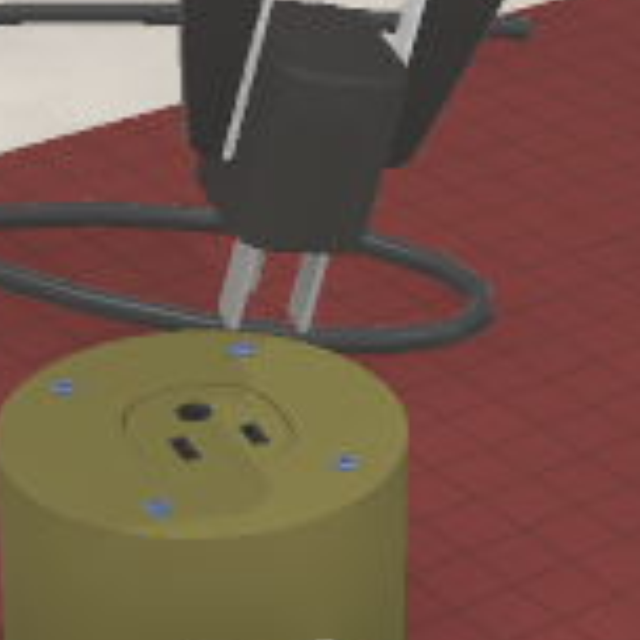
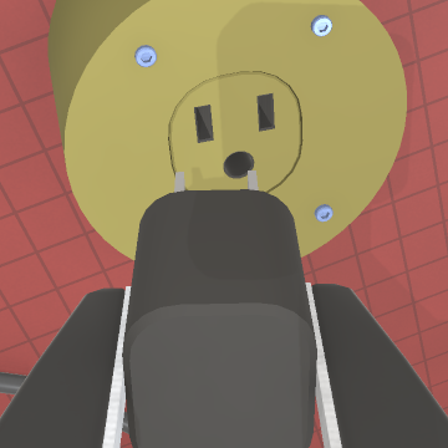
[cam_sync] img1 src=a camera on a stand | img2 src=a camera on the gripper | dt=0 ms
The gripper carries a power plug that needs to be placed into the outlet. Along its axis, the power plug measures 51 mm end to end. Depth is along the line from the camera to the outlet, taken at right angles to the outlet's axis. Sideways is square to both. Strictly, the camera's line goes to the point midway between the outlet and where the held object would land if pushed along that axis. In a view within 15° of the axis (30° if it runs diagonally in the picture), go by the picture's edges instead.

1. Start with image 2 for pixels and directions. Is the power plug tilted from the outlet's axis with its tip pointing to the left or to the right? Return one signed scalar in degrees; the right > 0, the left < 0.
+9

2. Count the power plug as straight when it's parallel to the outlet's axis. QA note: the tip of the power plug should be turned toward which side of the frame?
Left

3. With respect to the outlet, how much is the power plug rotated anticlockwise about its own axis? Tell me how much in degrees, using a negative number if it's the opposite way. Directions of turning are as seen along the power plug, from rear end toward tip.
-4

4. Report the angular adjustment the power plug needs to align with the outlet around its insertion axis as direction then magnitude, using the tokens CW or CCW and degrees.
CCW 4

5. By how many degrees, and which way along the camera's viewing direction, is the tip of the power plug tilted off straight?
10° away from the camera

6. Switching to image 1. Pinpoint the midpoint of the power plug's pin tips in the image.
[252, 306]

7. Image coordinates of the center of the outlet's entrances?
[207, 427]

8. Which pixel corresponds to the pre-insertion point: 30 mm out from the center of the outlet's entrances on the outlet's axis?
[204, 271]

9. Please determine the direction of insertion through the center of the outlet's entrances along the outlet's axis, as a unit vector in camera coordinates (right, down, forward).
[-0.04, 0.87, 0.48]

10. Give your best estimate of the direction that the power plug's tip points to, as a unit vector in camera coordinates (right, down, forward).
[-0.27, 0.84, 0.47]

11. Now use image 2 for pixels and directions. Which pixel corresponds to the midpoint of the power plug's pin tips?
[216, 211]

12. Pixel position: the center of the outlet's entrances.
[236, 140]

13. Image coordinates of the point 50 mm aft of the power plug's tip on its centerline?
[220, 394]

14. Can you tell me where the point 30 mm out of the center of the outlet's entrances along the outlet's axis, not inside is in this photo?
[279, 224]

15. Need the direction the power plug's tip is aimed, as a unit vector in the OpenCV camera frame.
[-0.01, -0.48, 0.88]

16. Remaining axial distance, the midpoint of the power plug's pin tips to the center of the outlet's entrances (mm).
21.0 mm

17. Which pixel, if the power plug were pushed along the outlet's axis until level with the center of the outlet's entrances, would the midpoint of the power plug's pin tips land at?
[193, 153]

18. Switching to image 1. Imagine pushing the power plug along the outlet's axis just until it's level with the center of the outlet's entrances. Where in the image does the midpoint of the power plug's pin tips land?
[253, 413]
